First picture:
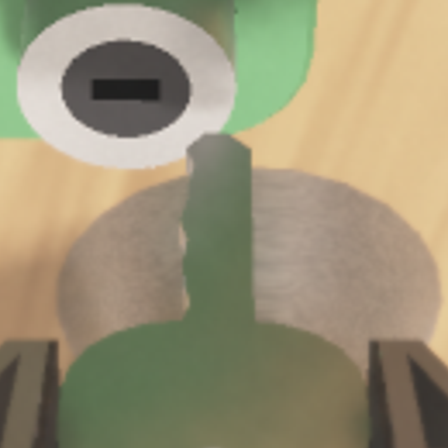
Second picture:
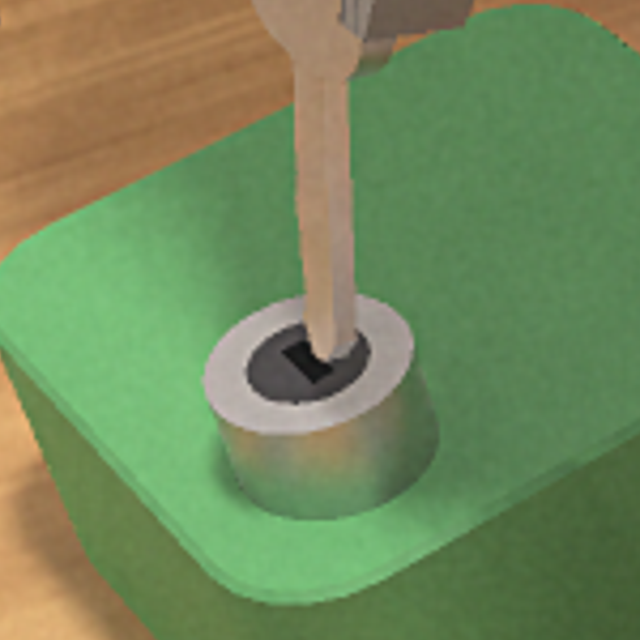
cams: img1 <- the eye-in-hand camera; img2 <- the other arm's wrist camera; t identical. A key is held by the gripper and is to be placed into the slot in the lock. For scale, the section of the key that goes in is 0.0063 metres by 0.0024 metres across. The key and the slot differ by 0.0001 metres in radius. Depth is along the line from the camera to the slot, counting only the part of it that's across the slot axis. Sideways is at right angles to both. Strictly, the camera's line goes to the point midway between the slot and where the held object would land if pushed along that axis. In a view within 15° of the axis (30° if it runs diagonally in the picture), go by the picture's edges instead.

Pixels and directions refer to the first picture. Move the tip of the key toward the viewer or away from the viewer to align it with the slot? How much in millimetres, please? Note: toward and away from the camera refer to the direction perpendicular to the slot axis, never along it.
0 mm
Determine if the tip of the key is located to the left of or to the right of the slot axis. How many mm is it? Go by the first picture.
Right, 9 mm
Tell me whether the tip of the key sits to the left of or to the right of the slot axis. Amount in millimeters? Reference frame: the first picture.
Right, 9 mm
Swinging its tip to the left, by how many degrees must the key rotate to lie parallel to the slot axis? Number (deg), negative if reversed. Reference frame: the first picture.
1
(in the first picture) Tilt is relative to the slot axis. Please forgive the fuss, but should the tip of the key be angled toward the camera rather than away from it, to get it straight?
Yes
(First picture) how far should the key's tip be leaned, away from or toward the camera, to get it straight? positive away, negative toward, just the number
-14°
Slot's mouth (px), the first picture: x=125, y=89
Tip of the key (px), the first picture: x=216, y=143
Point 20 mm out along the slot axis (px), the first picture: x=118, y=242
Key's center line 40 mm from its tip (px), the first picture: x=213, y=407
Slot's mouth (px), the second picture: x=308, y=361
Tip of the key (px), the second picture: x=330, y=354
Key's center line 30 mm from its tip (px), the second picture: x=317, y=68
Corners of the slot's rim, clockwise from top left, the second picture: x=280, y=351, x=303, y=339, x=336, y=371, x=313, y=384
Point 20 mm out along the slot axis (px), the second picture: x=254, y=200
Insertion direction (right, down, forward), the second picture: [0.08, 0.66, 0.74]
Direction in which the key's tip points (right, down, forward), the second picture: [-0.10, 0.77, 0.63]
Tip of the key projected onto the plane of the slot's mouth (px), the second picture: x=347, y=406
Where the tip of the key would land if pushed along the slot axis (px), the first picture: x=216, y=94
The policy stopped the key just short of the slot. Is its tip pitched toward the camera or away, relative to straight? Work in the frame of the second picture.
Its tip is pitched toward the camera.
